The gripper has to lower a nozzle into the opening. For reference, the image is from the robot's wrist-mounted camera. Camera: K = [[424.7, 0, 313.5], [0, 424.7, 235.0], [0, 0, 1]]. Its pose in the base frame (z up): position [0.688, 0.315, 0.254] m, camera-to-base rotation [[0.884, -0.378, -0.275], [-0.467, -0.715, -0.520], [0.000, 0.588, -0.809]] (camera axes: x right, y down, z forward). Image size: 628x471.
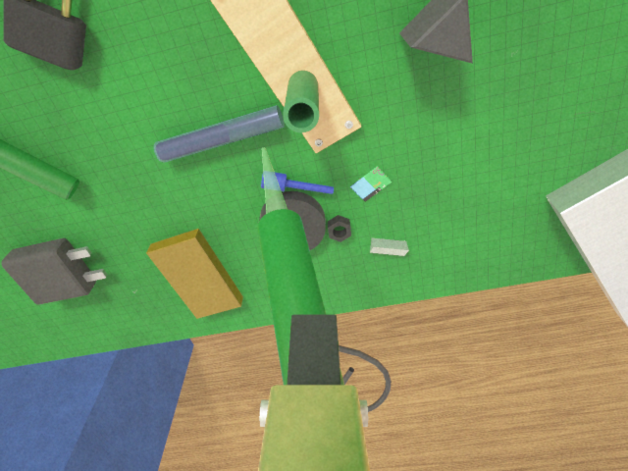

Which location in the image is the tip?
(263, 149)
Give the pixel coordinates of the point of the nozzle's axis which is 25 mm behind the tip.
(271, 187)
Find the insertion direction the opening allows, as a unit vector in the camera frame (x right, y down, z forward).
[0.00, -0.59, 0.81]
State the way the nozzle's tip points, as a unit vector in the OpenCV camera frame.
[-0.20, -0.73, 0.65]
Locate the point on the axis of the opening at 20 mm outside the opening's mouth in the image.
(300, 131)
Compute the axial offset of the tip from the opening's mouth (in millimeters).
31.2
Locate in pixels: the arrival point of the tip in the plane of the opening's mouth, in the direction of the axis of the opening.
(269, 122)
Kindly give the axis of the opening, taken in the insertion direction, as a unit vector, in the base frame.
[0.00, 0.00, -1.00]
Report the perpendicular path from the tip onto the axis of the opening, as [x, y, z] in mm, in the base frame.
[15.1, -4.3, 0.0]
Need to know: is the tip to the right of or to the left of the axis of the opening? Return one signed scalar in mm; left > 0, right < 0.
14.5
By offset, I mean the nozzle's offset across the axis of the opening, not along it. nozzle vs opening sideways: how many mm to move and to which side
14.5 mm, right
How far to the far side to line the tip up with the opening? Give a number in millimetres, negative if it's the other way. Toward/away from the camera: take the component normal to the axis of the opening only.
-6.0
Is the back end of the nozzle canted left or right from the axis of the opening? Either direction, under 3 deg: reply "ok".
Right
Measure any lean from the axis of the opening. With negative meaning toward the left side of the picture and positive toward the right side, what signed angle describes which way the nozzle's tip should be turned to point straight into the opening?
+14°
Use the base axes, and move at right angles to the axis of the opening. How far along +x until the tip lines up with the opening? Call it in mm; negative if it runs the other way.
15.1
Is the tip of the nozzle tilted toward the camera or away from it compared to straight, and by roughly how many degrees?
Toward the camera, 10°
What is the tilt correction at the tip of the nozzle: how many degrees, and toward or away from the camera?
10° away from the camera
